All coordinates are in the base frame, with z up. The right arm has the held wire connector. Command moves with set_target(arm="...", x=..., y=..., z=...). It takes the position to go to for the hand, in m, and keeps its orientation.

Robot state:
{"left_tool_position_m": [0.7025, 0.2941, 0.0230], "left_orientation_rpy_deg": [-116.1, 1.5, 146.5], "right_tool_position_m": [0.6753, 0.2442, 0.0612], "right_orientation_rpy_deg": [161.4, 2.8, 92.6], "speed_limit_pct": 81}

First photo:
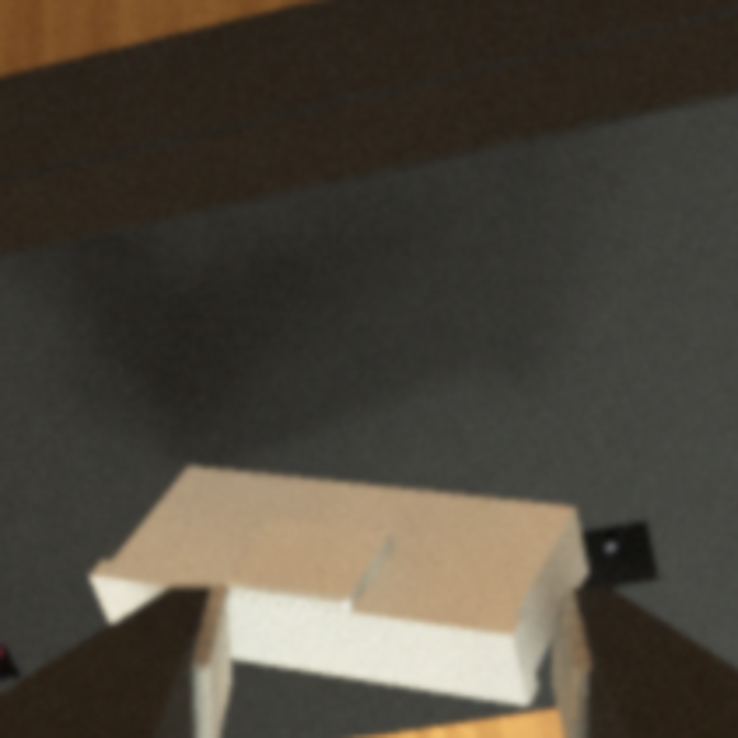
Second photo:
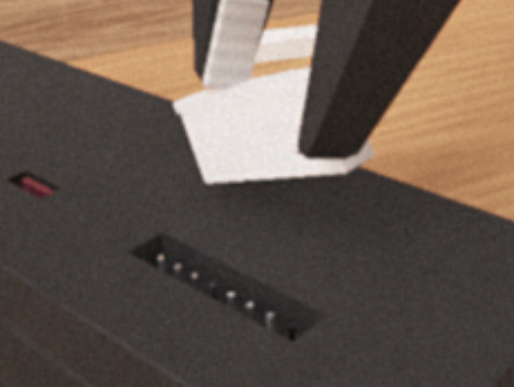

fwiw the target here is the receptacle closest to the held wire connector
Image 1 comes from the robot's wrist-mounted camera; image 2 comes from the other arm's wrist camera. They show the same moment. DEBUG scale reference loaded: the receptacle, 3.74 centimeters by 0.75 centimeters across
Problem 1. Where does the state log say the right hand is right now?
[0.6753, 0.2442, 0.0612]
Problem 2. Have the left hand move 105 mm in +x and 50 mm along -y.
set_target(arm="left", x=0.8075, y=0.2441, z=0.0230)
